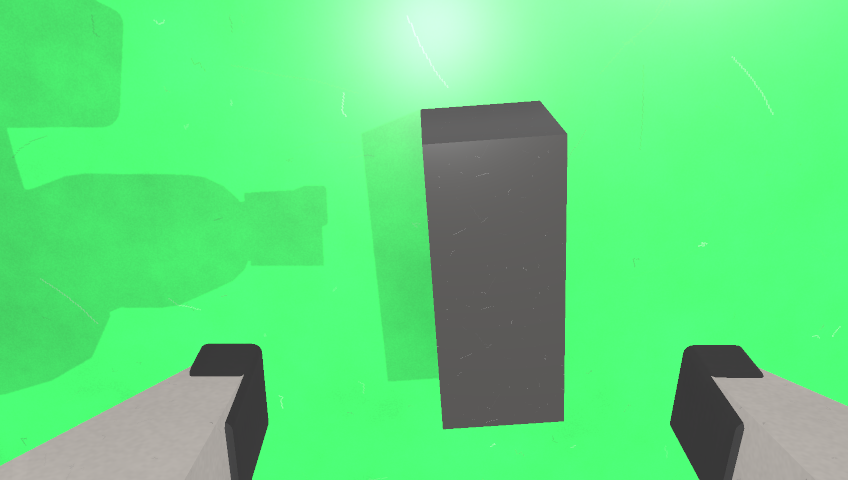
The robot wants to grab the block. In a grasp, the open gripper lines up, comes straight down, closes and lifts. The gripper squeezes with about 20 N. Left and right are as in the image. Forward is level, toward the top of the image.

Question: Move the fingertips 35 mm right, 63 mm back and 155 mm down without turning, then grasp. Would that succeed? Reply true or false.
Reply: false

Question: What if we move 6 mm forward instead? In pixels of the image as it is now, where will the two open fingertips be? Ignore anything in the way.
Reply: (262, 356) and (680, 357)

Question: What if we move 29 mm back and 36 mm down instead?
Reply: (309, 399) and (600, 399)

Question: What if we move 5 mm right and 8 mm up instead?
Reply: (288, 415) and (724, 415)
